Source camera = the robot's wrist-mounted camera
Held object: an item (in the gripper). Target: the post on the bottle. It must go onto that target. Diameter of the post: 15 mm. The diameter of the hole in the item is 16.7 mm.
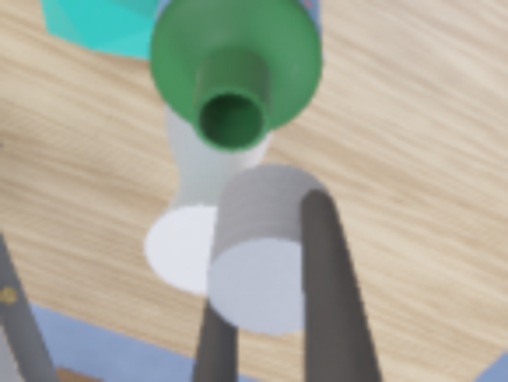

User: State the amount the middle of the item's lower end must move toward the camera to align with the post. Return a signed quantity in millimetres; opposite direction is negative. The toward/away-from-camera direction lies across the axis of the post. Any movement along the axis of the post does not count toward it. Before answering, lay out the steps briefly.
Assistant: Leading end at (275, 210), post at (231, 121)
Gap along the axis ≈ 22.1 mm
Pushed straight on, it lands at (276, 134)
Its miss has a component of 10.9 px away from the camera
Scale that way ≈ 4.45 px/mm
Offset = 10.9 / 4.45 = 2.4 mm
Answer: 2.4
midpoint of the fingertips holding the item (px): (267, 244)
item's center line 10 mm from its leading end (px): (273, 249)
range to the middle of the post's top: 15.3 cm
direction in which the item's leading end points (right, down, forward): [0.04, -0.65, 0.76]
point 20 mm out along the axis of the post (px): (225, 188)
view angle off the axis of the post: 34°
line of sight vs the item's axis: 38°
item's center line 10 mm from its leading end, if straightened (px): (275, 251)
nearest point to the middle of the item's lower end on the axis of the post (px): (224, 196)
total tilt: 2°
